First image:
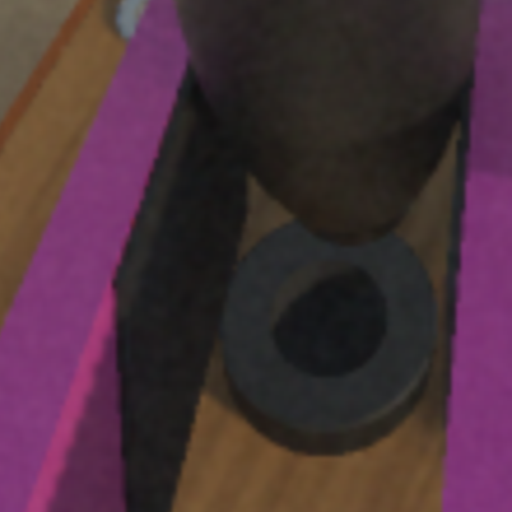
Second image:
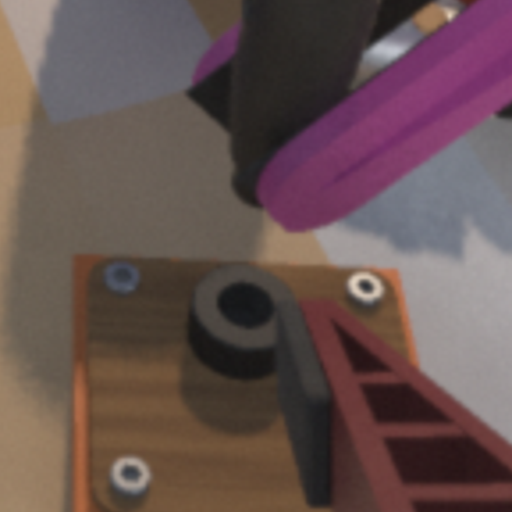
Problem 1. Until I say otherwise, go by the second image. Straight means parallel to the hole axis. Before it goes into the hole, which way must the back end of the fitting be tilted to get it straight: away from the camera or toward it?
The back end must be tilted 2° away from the camera.
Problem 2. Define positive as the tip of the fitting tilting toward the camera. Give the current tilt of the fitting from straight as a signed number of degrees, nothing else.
-2
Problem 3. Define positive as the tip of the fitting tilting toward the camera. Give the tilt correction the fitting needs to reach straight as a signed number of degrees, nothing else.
2
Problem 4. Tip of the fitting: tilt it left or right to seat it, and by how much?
Right by 3°
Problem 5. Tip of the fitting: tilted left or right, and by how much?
Left by 3°
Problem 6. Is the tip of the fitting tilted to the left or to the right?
The tip is tilted to the left.
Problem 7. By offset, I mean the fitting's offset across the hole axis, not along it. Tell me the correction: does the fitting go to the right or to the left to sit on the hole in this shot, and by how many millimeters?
To the right, 1.7 millimeters
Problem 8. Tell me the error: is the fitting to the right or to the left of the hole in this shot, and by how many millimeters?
To the left, 1.7 millimeters
